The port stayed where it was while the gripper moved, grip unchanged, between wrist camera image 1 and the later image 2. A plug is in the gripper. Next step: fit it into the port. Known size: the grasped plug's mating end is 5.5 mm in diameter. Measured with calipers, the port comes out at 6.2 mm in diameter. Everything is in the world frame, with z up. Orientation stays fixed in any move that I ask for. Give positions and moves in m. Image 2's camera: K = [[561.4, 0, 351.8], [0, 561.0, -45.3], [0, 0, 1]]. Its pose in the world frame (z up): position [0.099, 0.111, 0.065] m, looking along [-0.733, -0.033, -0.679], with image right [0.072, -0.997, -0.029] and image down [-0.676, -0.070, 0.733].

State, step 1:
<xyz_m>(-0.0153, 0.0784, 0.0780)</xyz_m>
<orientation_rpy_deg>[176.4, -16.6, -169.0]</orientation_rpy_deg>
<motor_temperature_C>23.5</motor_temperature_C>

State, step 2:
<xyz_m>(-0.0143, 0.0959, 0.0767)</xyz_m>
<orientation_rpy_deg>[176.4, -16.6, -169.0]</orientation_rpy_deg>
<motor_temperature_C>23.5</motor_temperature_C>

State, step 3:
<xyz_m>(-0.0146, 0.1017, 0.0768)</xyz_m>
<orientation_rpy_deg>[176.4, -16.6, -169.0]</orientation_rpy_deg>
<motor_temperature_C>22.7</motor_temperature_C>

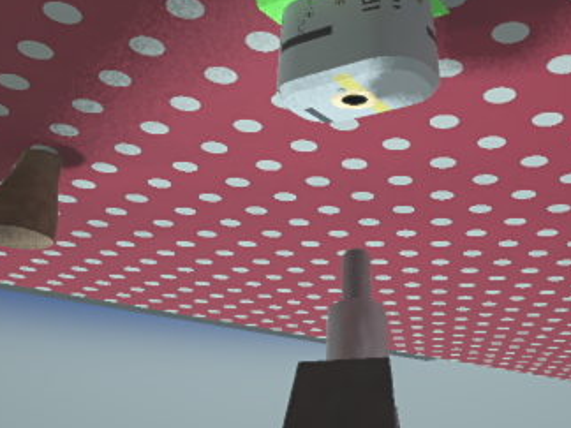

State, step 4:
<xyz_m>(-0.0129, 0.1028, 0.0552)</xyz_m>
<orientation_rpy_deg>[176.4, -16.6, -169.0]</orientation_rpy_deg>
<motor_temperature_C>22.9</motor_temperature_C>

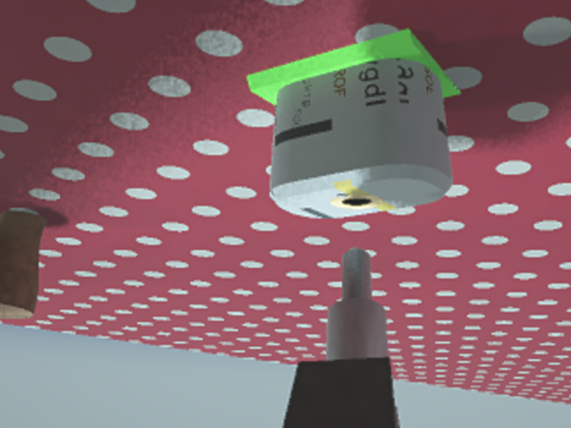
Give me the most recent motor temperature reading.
22.9 C

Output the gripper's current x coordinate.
-0.0129 m

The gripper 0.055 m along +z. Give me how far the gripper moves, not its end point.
(0.0000, 0.0000, 0.0550)
